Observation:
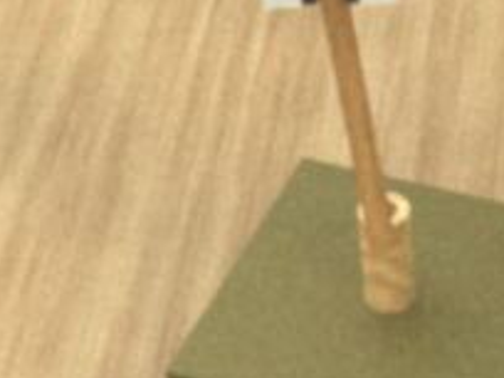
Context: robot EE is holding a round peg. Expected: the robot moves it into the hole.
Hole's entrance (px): (383, 209)
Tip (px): (382, 244)
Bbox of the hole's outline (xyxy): [369, 199, 398, 219]
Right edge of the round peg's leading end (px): (395, 242)
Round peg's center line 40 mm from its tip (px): (342, 43)
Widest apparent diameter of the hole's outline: 29 px
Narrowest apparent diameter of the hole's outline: 19 px
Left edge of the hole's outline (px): (369, 210)
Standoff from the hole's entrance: 0.4 mm
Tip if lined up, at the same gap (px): (383, 207)
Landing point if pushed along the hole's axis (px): (382, 245)

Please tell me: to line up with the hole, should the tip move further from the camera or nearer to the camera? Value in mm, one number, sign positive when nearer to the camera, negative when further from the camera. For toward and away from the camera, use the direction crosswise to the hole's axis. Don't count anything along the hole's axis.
-8.9

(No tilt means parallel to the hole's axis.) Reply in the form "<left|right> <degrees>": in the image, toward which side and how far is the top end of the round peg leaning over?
left 6

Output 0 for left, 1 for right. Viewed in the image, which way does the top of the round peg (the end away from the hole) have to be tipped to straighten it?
1

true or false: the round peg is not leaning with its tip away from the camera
true

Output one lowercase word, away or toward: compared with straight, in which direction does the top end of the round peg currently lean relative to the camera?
away
